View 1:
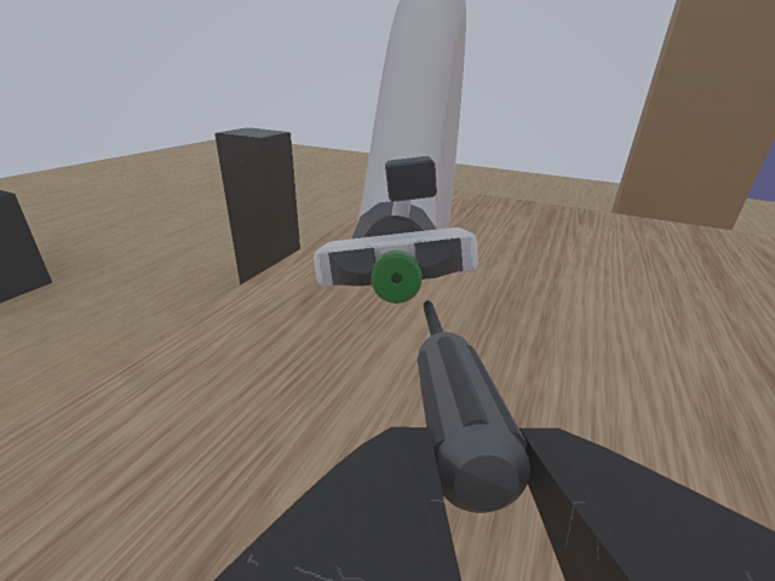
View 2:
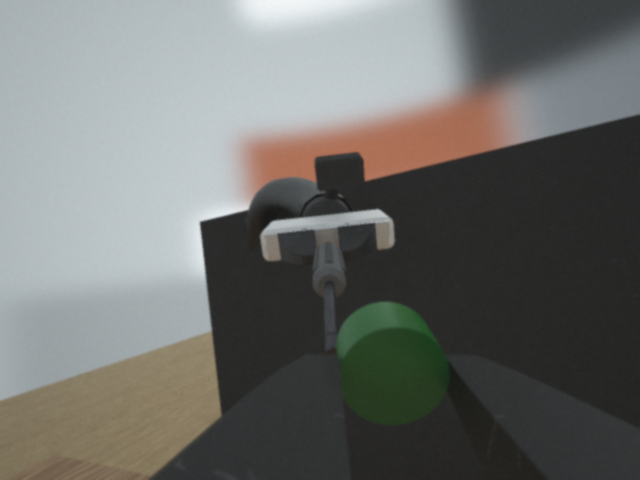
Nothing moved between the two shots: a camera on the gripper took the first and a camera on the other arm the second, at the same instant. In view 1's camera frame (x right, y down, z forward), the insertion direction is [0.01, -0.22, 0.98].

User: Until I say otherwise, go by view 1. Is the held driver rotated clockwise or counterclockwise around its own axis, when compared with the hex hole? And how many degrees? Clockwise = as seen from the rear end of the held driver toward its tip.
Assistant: clockwise, 7 degrees
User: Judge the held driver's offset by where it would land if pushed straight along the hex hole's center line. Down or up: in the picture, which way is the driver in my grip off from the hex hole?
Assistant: down
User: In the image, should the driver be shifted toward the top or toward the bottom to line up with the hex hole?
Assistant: Toward the top
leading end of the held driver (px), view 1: (427, 305)
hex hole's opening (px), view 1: (396, 278)
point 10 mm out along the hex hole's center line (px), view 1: (396, 282)
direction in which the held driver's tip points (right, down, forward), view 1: [0.01, -0.22, 0.98]
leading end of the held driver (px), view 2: (332, 354)
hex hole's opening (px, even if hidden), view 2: (382, 341)
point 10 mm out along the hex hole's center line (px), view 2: (376, 324)
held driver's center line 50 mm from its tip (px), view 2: (329, 295)
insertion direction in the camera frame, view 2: [-0.01, 0.22, -0.97]
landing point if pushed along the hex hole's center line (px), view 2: (333, 378)
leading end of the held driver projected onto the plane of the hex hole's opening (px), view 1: (425, 298)
